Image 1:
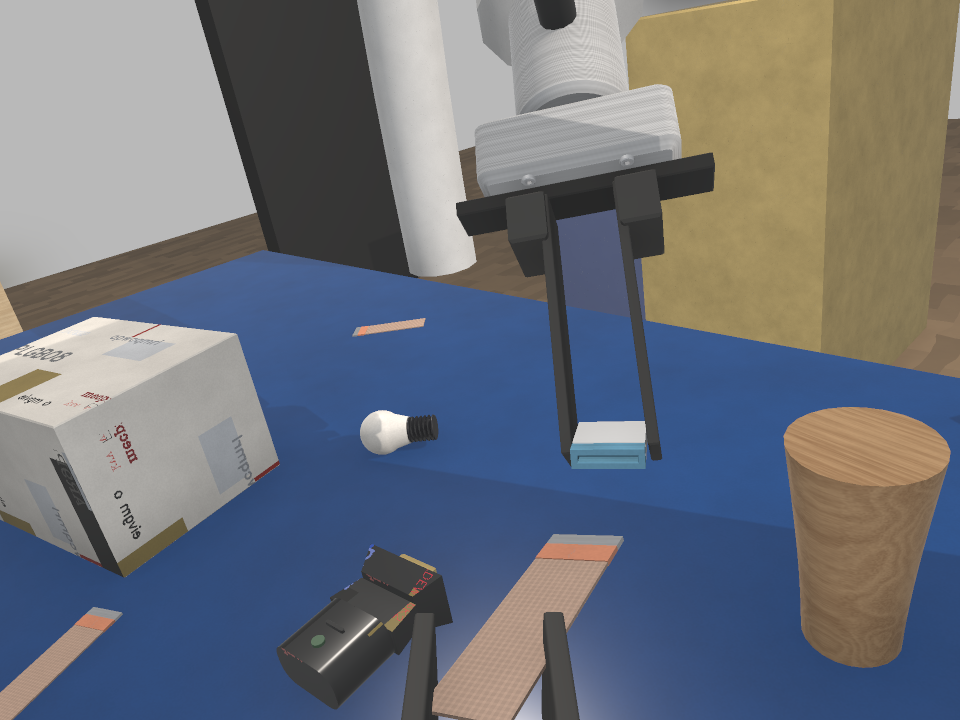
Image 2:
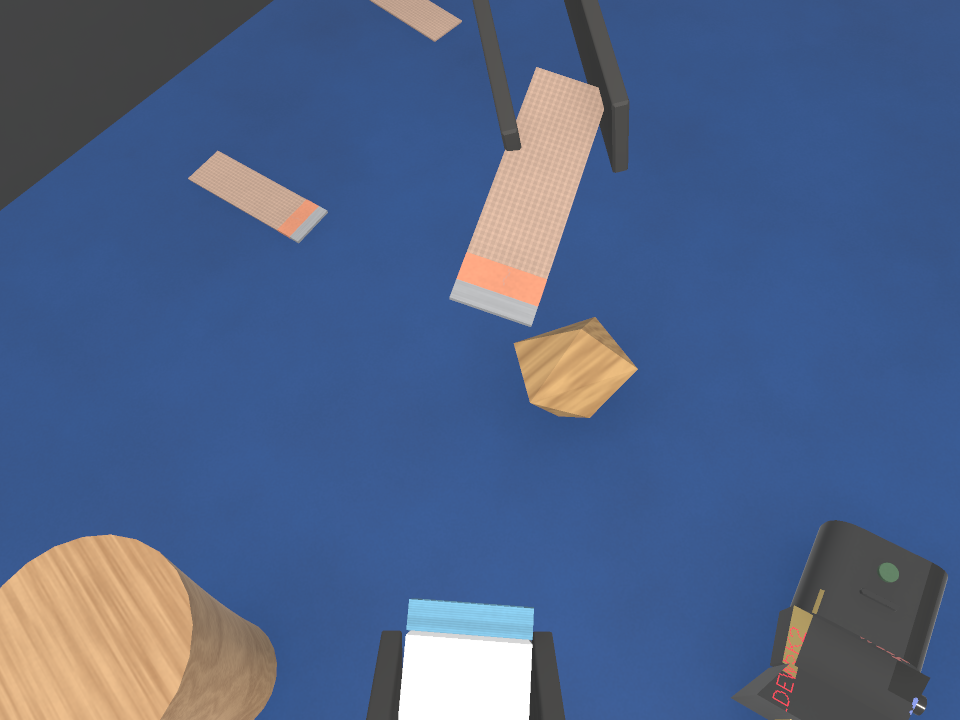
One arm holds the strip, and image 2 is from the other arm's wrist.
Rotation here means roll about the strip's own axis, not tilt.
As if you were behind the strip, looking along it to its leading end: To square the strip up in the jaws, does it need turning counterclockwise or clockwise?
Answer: clockwise

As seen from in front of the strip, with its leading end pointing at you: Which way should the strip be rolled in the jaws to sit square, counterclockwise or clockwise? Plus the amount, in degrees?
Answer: 15° counterclockwise

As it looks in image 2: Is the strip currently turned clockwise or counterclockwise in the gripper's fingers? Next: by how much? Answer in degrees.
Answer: 15° clockwise

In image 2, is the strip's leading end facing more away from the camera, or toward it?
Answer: toward
